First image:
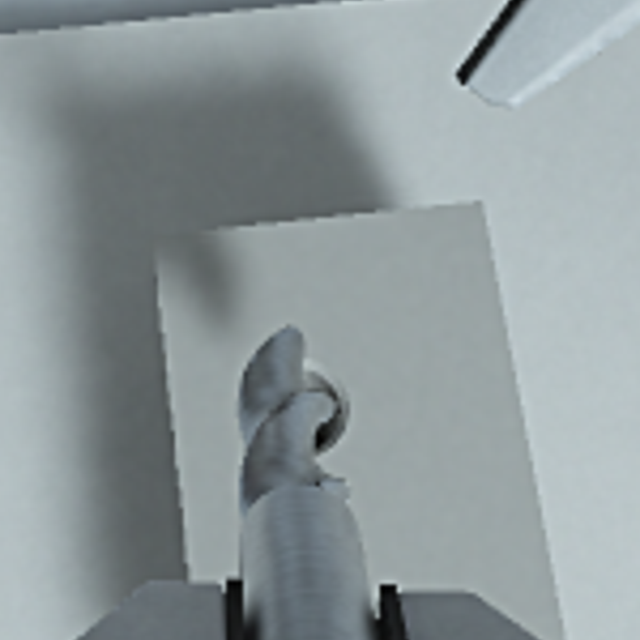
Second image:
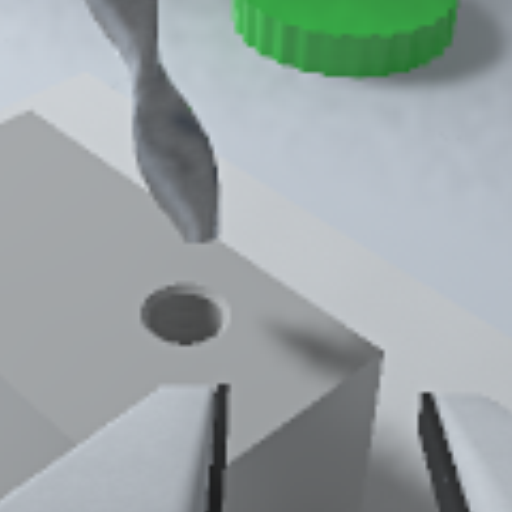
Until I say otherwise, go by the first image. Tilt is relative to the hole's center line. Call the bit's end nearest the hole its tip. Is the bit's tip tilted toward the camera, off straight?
No.
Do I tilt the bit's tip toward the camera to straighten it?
Yes.
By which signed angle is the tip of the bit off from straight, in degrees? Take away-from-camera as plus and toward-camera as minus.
+34°
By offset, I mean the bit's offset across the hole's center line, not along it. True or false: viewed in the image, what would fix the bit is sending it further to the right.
True
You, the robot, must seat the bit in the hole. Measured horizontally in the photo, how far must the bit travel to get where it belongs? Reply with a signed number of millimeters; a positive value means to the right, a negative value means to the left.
+2.2 mm
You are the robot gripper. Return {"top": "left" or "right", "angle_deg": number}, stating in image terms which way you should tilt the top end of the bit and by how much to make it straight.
{"top": "left", "angle_deg": 4}
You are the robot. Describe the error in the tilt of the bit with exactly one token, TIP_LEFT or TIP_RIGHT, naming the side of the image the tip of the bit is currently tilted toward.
TIP_LEFT
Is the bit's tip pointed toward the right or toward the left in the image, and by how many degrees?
Toward the left, 4°
